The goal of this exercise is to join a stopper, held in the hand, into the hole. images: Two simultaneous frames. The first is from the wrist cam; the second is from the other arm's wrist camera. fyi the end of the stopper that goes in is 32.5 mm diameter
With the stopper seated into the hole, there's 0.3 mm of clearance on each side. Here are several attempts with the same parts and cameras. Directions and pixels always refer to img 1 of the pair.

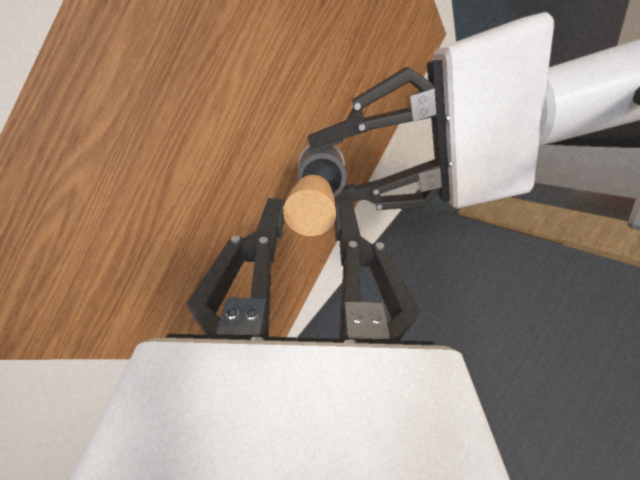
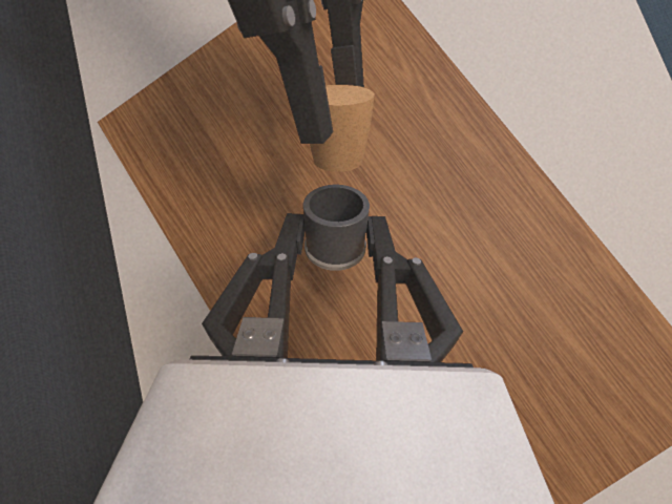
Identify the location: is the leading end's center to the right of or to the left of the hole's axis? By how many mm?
7.1 mm left
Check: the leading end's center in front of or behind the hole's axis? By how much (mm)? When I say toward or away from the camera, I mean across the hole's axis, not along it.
1.8 mm behind
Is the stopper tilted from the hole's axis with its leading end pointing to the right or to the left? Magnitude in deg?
4° right
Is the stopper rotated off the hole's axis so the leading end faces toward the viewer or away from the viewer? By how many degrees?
3° toward
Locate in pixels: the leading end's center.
[313, 192]
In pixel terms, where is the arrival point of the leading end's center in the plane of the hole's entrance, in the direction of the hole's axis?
[313, 180]
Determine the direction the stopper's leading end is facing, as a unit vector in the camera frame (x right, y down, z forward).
[0.05, -0.58, 0.81]
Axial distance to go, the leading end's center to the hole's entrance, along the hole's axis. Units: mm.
24.7 mm

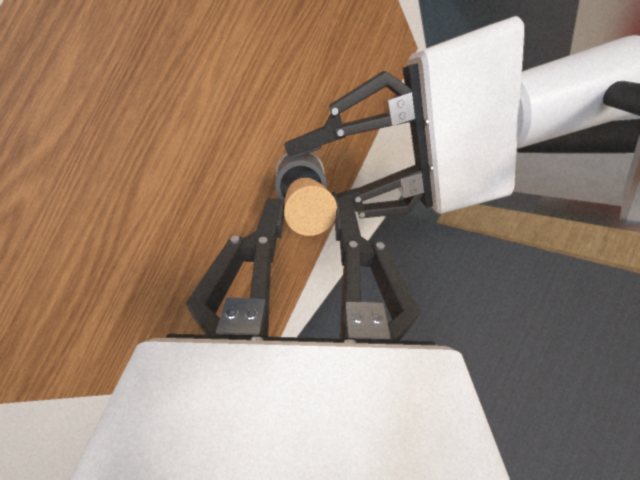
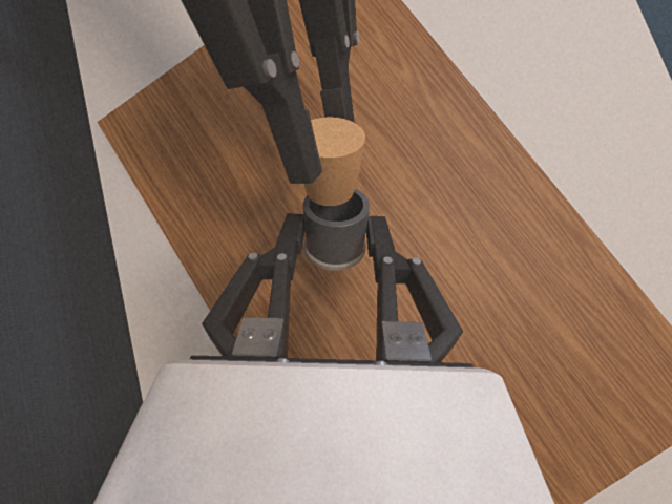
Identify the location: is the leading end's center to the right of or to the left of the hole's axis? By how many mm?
2.2 mm right
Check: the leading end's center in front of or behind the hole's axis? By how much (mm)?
3.4 mm behind
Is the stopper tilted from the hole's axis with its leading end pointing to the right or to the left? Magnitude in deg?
5° left
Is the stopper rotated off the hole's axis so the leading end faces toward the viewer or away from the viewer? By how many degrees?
1° away
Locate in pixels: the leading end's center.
[304, 195]
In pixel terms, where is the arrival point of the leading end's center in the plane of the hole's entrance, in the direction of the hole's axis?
[304, 190]
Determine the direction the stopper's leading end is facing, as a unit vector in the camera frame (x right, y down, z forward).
[-0.17, -0.47, 0.87]
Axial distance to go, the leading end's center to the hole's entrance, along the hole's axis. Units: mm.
11.1 mm

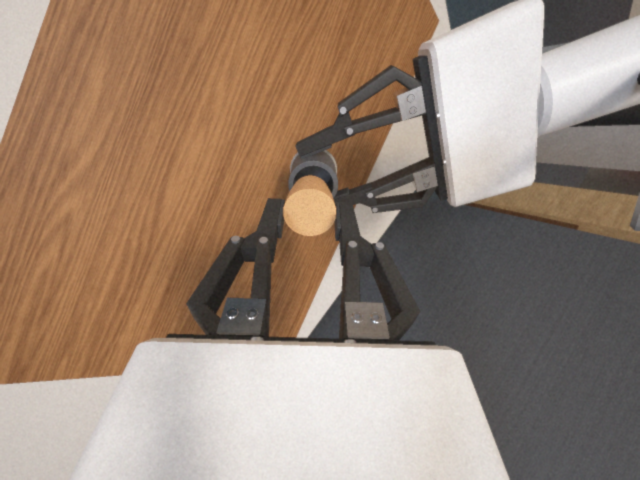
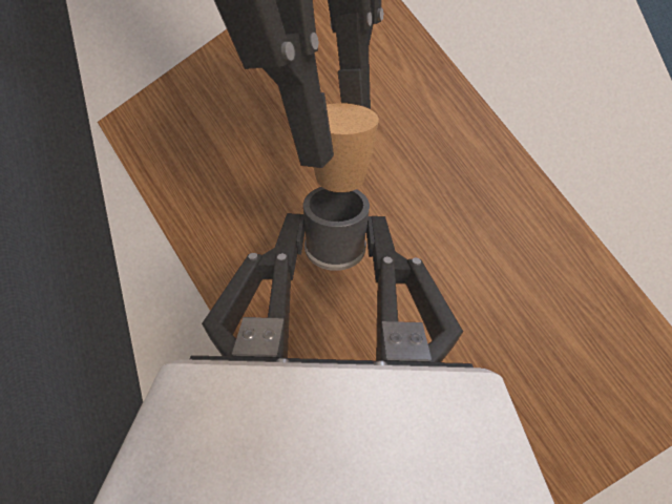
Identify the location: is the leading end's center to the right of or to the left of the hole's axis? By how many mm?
2.0 mm left
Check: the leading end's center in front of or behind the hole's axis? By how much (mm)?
1.2 mm in front
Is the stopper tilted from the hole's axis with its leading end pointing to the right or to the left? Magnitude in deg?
0°
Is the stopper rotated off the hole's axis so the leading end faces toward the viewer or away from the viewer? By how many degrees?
0°
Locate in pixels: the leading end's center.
[310, 193]
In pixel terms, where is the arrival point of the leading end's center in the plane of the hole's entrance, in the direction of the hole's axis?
[310, 184]
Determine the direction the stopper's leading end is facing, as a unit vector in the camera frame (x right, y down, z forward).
[-0.01, -0.56, 0.83]
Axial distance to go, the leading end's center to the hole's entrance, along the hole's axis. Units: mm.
17.3 mm

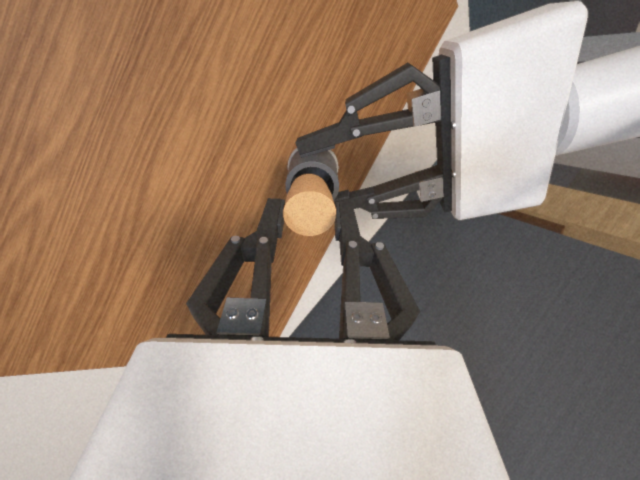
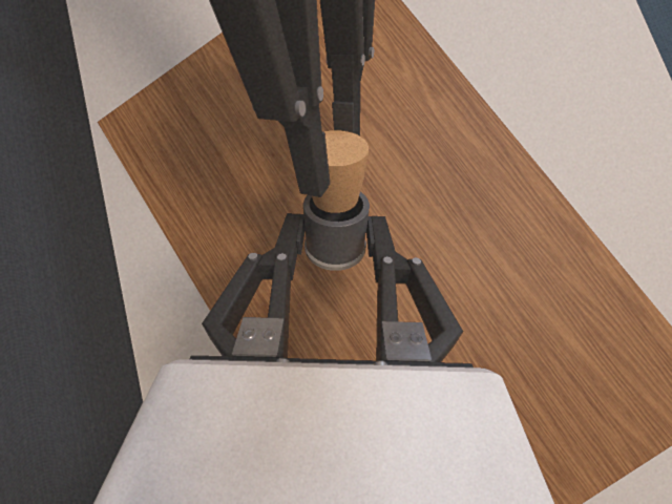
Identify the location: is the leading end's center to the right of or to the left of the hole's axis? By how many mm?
2.2 mm left
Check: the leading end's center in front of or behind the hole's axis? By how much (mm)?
1.6 mm behind
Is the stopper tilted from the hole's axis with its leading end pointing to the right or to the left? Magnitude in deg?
2° left
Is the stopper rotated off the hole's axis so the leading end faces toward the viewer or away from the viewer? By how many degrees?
0°
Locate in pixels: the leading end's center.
[309, 190]
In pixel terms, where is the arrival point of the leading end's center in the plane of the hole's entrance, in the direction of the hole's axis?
[309, 189]
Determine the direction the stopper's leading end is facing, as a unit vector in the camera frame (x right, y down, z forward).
[-0.05, -0.62, 0.78]
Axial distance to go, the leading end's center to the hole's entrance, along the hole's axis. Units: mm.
2.4 mm

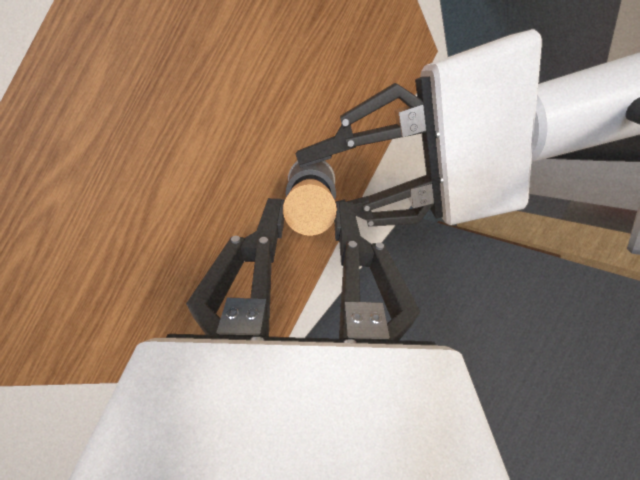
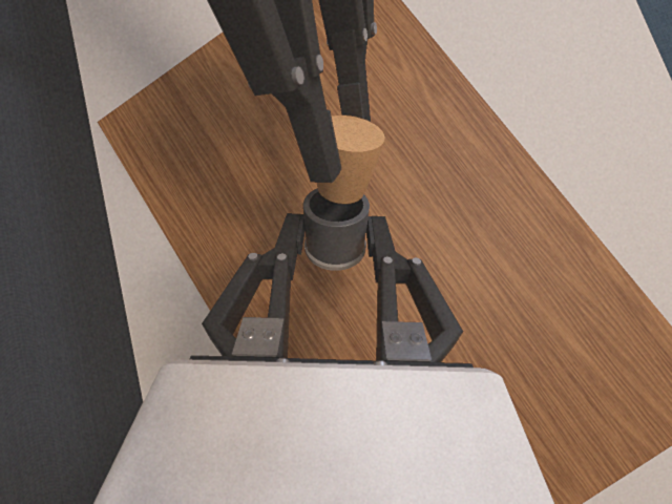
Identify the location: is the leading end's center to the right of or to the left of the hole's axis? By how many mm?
0.1 mm left
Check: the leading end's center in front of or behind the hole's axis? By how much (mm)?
2.7 mm in front
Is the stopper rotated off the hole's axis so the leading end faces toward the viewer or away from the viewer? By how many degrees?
6° away
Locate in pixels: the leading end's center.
[310, 197]
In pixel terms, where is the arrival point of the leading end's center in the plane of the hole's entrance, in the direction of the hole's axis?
[310, 191]
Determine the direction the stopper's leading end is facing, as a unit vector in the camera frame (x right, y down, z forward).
[-0.02, -0.42, 0.91]
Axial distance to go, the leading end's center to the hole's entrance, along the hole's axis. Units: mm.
12.0 mm

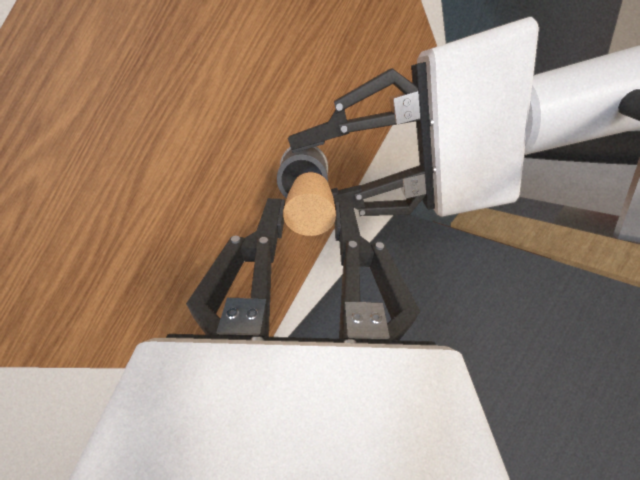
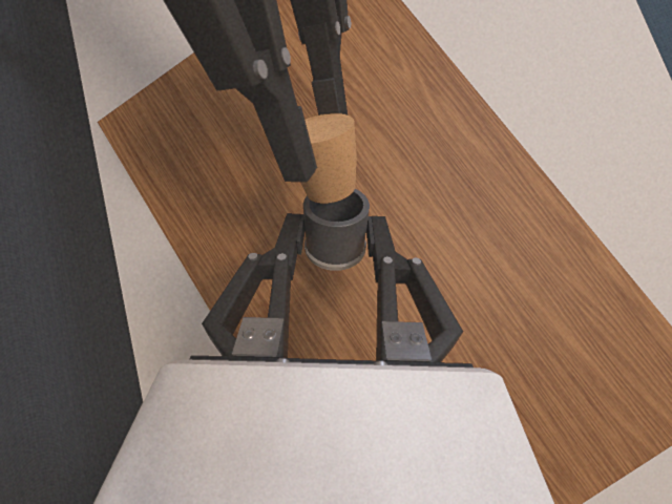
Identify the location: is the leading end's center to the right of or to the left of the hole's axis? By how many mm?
7.2 mm right
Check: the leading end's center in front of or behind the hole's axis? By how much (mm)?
0.5 mm behind
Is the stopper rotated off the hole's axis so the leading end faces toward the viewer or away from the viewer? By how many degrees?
12° toward
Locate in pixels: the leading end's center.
[311, 189]
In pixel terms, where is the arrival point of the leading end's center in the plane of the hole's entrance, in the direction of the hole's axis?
[311, 182]
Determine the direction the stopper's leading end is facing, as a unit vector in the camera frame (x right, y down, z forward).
[0.00, -0.68, 0.73]
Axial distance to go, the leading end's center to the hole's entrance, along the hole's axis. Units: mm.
15.3 mm
